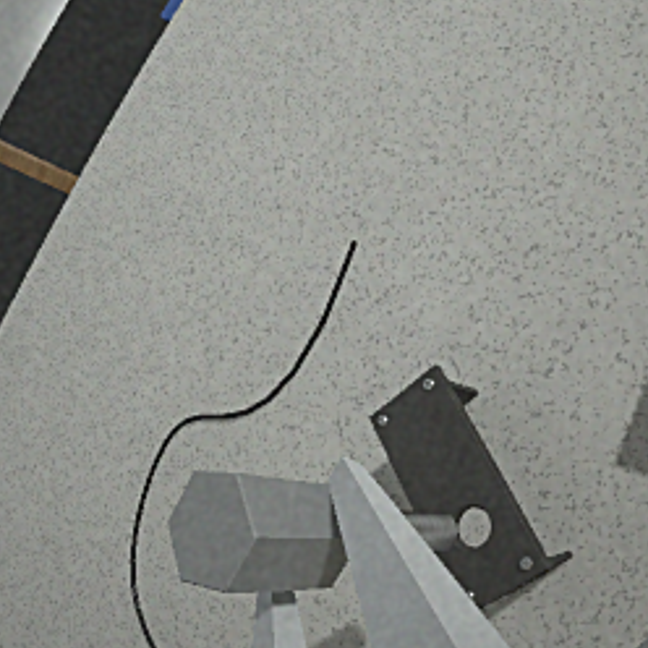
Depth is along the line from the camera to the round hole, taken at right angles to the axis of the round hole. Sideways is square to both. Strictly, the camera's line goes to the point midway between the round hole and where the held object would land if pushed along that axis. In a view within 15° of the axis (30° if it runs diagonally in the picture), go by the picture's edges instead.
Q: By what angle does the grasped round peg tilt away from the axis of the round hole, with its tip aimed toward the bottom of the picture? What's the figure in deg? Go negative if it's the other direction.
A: +1
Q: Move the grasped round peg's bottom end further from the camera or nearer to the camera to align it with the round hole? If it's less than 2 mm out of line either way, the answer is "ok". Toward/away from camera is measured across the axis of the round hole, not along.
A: ok
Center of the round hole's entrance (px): [470, 527]
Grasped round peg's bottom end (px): [437, 532]
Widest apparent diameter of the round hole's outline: 41 px
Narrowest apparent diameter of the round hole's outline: 37 px
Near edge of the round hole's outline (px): [489, 525]
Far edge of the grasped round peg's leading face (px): [418, 534]
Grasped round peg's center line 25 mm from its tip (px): [392, 534]
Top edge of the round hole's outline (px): [469, 507]
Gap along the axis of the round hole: 24 mm
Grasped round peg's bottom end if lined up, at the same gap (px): [435, 530]
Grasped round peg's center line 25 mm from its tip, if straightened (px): [394, 536]
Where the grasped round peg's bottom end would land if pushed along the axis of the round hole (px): [471, 529]
